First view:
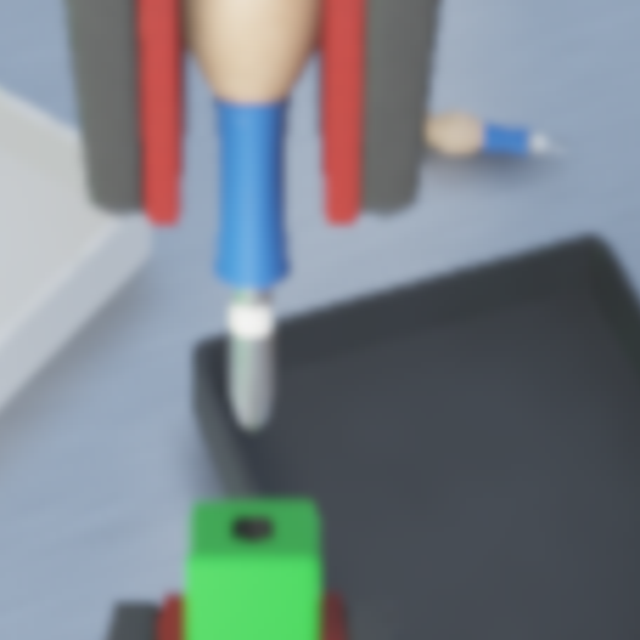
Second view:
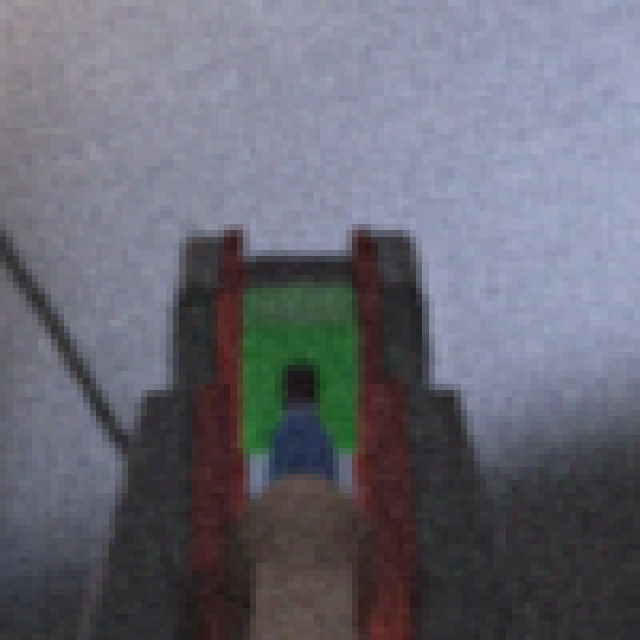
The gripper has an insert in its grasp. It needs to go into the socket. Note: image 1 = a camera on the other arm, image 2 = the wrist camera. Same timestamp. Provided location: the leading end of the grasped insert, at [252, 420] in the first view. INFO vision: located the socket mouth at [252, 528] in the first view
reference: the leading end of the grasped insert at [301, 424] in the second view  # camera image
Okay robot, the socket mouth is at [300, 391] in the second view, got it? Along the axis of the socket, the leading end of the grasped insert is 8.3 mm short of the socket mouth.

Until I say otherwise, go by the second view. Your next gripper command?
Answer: It's lined up and straight, so push it straight in.

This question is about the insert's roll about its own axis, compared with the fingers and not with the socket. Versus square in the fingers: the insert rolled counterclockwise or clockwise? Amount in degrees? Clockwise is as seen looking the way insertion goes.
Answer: Unclear from this view: probably between 22° clockwise and 7° counterclockwise. I'd look again from closer, or from another side.

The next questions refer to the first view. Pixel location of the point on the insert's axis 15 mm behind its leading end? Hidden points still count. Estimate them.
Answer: [252, 215]

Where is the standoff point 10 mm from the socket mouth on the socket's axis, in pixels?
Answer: [252, 398]

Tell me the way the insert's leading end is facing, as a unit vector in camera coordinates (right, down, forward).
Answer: [0.00, 0.93, 0.36]

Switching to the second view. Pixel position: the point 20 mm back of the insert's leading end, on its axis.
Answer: [302, 515]

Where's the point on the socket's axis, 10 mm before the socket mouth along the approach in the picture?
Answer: [301, 431]

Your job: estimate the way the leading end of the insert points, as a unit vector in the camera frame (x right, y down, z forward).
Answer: [-0.01, -0.22, 0.98]

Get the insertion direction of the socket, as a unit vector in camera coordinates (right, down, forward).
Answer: [-0.01, -0.22, 0.98]

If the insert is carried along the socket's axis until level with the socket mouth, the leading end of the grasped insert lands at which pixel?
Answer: [300, 391]

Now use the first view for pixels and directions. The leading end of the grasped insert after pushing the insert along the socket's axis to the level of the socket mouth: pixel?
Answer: [252, 528]
